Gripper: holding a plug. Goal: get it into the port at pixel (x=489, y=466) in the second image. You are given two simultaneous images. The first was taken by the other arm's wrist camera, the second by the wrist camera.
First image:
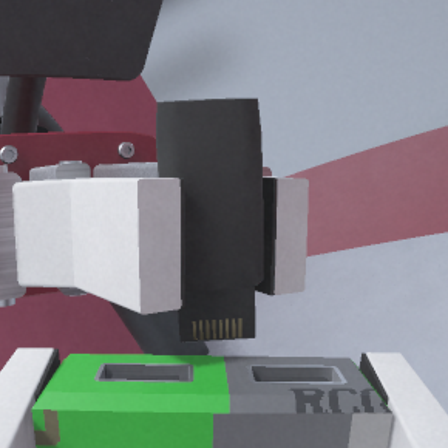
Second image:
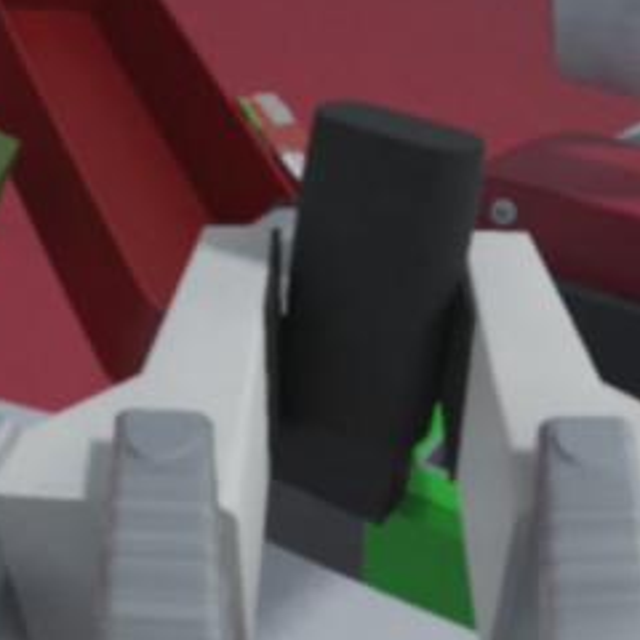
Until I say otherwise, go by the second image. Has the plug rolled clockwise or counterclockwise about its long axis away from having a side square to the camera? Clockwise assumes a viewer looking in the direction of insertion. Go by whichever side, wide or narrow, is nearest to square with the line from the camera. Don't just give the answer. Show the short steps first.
Across its tip, its midline runs from [286, 466] to [392, 513]
Square to the camera, that would run from [278, 479] to [399, 499]
So it's rolled about 23° clockwise
Final answer: clockwise
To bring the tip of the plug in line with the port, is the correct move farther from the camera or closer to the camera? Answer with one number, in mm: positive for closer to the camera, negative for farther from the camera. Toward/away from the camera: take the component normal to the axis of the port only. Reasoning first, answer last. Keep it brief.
The second image: tip at [338, 490], port at [489, 466]
The first image: tip at [216, 333], port at [145, 372]
Let g be the gap along the axis, d the offset away from the second image's camera, and s the offset to the right in the second image
s ≈ -16.2 mm
In the second image it looks -4.6 mm out along the axis: 0.75 g + 0.65 d + 0.06 s = -4.6
In the first image it looks 6.6 mm out along the axis: 0.94 g - 0.33 d - 0.12 s = 6.6
Solving: g = 2.1 mm, d = -8.0 mm
Final answer: -8.0
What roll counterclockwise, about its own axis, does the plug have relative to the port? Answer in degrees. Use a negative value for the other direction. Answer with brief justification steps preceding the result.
Across its tip, its midline runs from [286, 466] to [392, 513]
Matched to the port, that would run from [287, 465] to [391, 514]
So it's rolled about 2° counterclockwise
Final answer: 2
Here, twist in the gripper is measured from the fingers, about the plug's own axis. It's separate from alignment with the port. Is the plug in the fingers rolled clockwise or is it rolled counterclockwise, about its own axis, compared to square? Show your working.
Across its tip, its midline runs from [286, 466] to [392, 513]
Square in the fingers, that would run from [277, 483] to [399, 496]
So it's rolled about 29° clockwise
Final answer: clockwise
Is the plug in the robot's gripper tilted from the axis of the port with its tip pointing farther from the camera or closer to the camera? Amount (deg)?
6 deg closer
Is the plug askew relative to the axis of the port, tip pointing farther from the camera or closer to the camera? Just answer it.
closer
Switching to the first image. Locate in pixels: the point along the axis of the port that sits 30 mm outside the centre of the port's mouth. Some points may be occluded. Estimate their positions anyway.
[143, 173]
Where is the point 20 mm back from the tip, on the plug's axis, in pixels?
[212, 222]
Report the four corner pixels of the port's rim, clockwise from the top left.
[105, 364], [189, 365], [188, 380], [98, 379]
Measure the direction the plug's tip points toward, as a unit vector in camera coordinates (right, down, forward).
[0.04, 0.88, 0.46]
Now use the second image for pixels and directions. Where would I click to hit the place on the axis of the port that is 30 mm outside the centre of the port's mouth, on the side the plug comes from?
[517, 229]
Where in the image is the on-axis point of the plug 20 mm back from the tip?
[366, 324]
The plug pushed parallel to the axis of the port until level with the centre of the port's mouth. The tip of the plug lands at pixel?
[338, 504]
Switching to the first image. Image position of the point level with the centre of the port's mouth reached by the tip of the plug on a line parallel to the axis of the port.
[216, 345]
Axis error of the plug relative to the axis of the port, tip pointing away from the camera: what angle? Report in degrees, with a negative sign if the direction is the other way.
8
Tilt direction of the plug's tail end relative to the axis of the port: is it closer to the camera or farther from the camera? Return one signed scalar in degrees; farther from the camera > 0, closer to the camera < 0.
-8
